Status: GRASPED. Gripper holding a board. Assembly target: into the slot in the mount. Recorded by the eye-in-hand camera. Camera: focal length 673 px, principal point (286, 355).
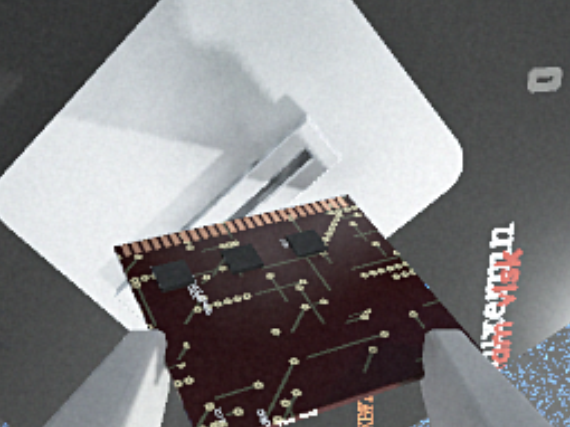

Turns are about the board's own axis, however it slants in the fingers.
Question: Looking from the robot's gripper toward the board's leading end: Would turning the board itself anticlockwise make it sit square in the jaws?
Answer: yes
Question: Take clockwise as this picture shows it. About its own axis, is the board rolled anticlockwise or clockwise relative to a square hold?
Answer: clockwise
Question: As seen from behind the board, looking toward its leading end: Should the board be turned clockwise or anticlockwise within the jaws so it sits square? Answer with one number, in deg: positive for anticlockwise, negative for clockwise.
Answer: 4
